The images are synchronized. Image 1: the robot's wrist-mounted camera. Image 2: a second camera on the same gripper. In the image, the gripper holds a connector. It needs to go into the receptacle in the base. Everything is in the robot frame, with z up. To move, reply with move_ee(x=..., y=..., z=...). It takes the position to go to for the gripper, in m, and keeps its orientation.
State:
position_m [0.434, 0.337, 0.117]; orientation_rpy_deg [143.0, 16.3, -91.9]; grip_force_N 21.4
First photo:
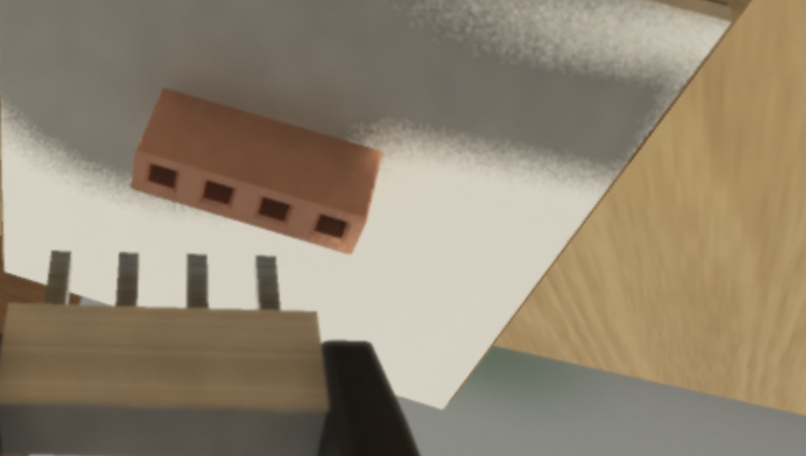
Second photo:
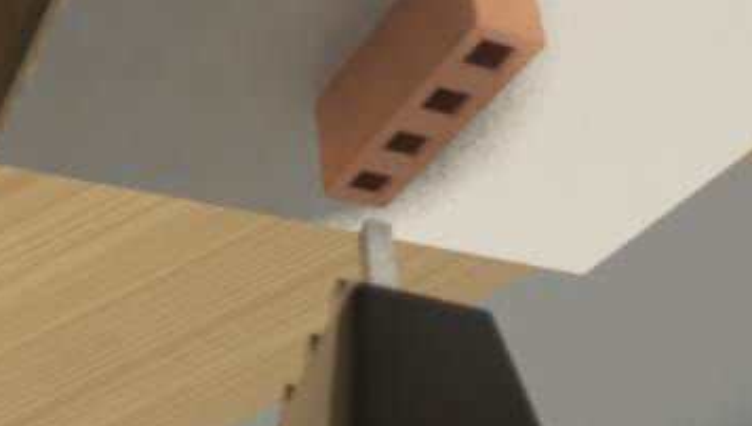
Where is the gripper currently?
[0.434, 0.337, 0.117]
